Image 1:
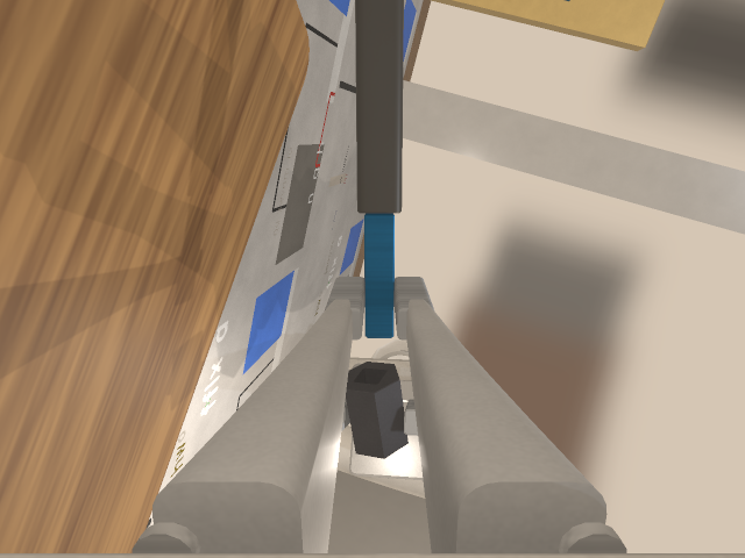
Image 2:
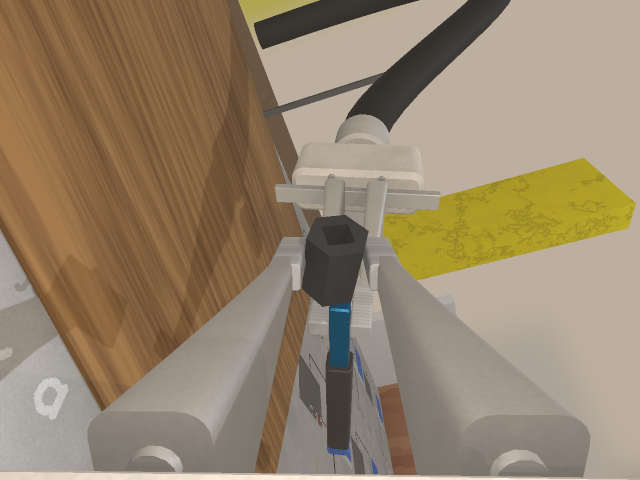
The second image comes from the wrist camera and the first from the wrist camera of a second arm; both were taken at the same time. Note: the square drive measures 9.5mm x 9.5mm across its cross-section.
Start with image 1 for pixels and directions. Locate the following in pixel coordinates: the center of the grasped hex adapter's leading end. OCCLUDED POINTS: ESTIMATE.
(370, 376)
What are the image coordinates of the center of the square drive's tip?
(379, 334)
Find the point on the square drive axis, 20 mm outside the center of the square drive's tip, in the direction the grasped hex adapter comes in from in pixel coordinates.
(379, 389)
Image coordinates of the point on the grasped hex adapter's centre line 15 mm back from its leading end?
(375, 410)
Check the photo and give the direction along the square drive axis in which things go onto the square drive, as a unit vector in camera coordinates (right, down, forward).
[0.00, -0.98, -0.20]
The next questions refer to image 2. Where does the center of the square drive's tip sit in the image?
(340, 302)
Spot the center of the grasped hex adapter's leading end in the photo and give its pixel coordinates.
(329, 285)
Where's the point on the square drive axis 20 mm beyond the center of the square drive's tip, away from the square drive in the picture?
(340, 268)
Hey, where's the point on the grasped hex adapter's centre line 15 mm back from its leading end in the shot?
(334, 259)
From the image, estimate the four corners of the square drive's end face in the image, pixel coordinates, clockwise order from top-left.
(332, 295), (349, 297), (348, 309), (330, 308)
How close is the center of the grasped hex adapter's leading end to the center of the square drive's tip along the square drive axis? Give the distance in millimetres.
19.4 mm
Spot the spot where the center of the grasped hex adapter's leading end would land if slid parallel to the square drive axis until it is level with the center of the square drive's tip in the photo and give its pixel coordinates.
(330, 318)
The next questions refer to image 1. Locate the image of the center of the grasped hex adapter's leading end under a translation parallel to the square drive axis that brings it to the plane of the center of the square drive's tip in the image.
(370, 325)
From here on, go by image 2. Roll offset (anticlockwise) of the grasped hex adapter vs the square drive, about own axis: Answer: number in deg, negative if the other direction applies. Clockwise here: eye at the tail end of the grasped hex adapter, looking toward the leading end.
23
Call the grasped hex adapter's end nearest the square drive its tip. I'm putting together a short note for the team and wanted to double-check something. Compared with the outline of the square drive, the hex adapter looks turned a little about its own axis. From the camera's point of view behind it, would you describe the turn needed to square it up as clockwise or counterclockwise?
Clockwise
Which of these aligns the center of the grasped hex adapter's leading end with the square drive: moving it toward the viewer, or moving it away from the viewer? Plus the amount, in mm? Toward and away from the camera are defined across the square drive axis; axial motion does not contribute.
9.9 mm away
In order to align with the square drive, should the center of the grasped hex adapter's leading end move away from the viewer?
Yes
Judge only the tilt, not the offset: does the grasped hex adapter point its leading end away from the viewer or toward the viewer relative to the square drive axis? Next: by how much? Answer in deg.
8 degrees away
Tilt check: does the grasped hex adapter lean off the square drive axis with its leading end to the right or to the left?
Left
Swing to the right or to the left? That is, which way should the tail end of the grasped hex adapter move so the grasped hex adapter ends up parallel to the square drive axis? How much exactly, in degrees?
7 degrees left
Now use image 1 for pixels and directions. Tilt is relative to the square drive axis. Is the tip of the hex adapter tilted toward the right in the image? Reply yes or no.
no
